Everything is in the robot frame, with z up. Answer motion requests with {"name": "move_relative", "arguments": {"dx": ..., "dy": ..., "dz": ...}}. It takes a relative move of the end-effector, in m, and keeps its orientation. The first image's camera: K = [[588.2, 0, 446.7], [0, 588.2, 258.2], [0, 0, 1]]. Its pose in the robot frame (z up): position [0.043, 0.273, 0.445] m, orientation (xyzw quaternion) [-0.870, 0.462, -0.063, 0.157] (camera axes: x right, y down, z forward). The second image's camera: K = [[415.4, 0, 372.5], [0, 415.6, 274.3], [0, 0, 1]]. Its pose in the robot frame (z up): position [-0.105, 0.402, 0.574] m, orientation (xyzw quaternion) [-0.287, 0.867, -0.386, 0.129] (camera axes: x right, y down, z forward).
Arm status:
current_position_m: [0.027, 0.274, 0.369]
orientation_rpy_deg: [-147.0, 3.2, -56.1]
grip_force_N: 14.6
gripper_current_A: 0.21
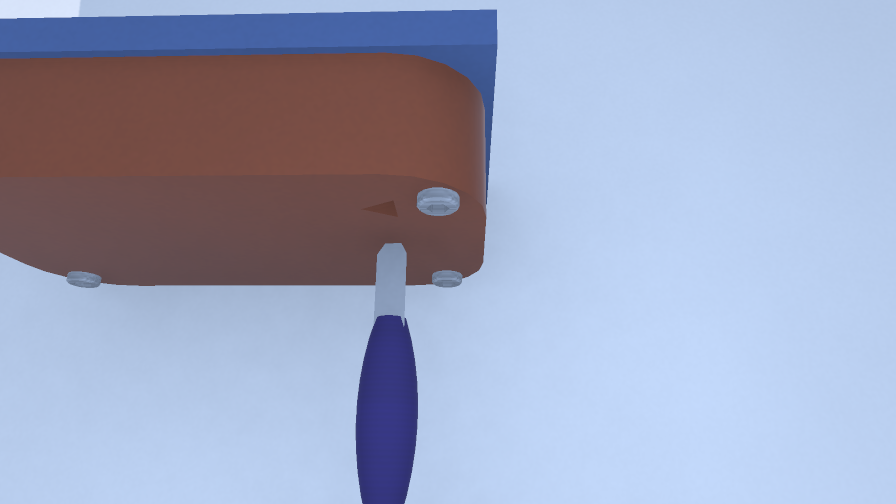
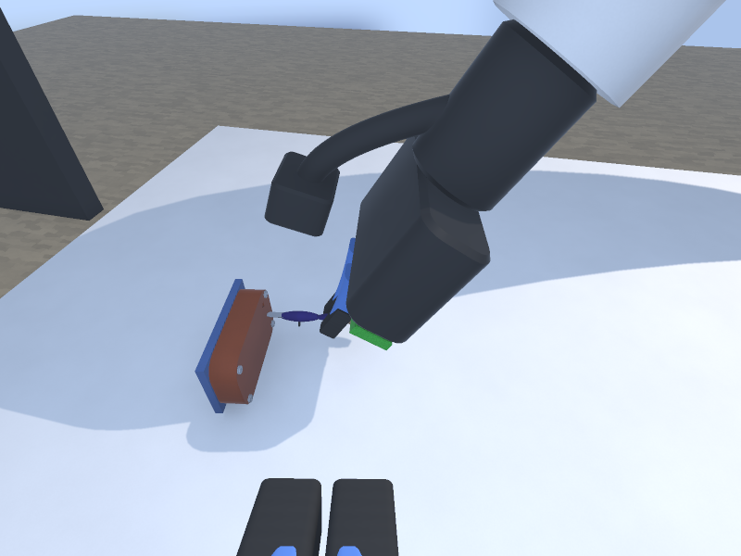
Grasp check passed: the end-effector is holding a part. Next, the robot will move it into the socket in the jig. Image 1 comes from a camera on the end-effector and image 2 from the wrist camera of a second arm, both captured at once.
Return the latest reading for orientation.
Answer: [-147.0, 3.2, -56.1]
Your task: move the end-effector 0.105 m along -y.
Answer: {"name": "move_relative", "arguments": {"dx": 0.000, "dy": -0.105, "dz": 0.000}}
